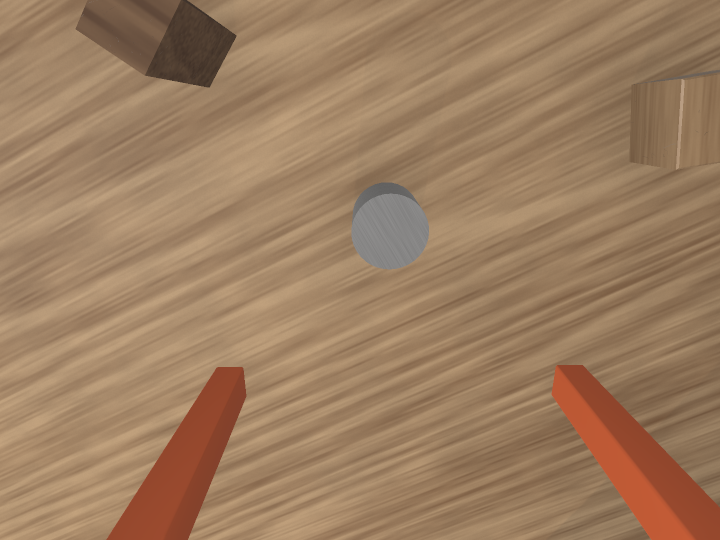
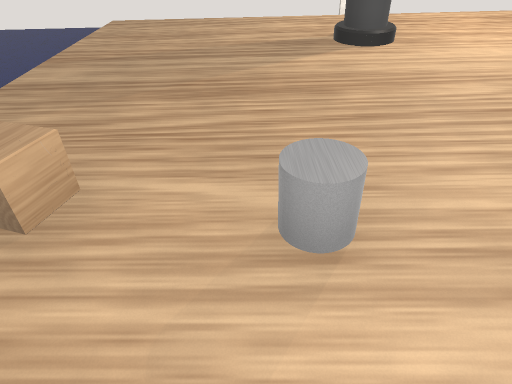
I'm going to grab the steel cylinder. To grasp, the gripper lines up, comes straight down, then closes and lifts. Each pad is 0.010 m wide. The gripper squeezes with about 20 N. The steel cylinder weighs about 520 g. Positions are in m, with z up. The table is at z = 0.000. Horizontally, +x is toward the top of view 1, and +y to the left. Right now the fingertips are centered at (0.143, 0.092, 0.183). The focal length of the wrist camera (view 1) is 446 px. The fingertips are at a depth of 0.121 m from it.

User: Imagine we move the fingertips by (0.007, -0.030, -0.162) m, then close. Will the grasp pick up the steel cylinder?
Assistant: No

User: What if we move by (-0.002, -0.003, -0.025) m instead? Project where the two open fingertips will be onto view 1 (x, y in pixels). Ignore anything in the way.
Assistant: (272, 342) and (529, 341)

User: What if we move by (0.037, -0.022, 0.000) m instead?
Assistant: (321, 252) and (664, 250)

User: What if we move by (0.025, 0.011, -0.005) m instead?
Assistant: (200, 290) and (517, 287)
